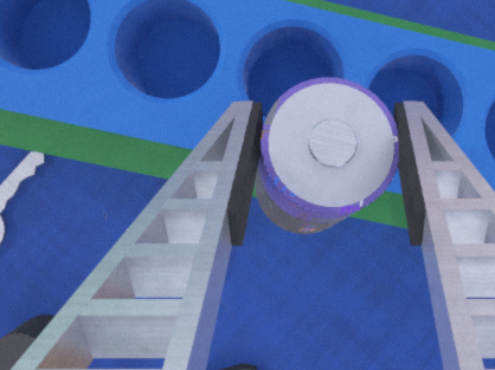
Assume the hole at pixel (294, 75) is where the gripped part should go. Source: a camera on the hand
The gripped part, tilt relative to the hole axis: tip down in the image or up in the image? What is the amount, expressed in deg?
11 degrees down

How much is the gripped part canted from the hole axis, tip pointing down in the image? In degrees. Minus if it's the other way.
11

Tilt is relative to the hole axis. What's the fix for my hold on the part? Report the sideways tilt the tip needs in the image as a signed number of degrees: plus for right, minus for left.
3°

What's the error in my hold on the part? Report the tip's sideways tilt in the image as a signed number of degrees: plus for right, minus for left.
-3°

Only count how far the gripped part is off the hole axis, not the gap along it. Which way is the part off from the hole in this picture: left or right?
right

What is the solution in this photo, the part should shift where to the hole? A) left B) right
A

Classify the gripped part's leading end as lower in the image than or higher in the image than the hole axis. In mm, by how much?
37.1 mm lower

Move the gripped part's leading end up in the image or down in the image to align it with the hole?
Up
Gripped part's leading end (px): (304,184)
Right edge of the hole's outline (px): (344,76)
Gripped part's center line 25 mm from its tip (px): (313,170)
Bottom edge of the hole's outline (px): (294,126)
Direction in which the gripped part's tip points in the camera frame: [-0.15, 0.24, 0.96]

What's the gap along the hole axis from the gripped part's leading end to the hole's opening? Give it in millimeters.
Can't tell exactly when looking along the axis: about 0 to 8 mm. A look from the side would help.
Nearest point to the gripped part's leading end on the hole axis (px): (294,74)
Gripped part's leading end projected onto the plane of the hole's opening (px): (304,183)
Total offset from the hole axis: 37.2 mm
